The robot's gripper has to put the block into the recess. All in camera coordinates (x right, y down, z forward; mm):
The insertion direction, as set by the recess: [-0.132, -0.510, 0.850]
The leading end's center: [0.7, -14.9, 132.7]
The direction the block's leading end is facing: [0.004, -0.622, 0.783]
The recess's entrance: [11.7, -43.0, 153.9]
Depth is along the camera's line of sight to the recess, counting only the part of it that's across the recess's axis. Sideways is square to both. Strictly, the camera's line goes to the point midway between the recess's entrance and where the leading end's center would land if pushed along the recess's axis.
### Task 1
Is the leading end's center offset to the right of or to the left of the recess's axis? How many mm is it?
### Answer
left, 19.5 mm
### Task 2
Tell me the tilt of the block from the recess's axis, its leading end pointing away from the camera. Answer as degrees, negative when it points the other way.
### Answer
-3
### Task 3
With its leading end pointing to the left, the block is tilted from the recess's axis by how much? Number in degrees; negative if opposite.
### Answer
-10
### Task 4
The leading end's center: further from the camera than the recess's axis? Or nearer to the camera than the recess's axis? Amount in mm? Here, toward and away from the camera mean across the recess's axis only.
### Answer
further, 5.0 mm
